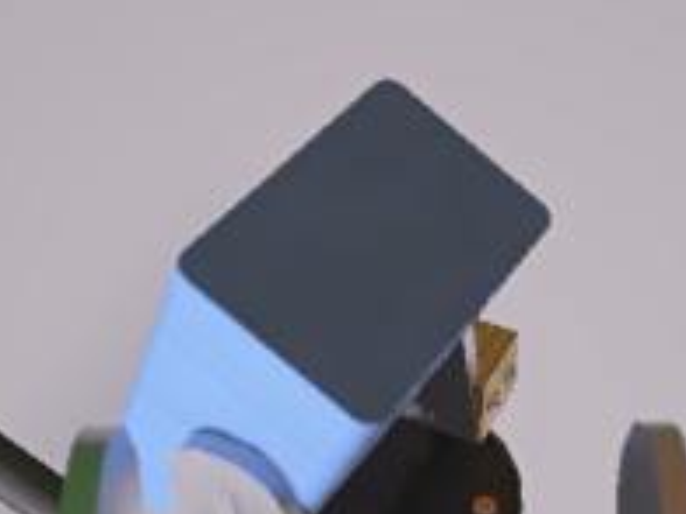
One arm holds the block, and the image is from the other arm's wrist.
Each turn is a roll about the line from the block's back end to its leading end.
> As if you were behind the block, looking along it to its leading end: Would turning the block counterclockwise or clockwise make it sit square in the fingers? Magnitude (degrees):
5° clockwise
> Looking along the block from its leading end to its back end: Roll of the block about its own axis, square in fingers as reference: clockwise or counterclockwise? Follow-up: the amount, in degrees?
5° clockwise
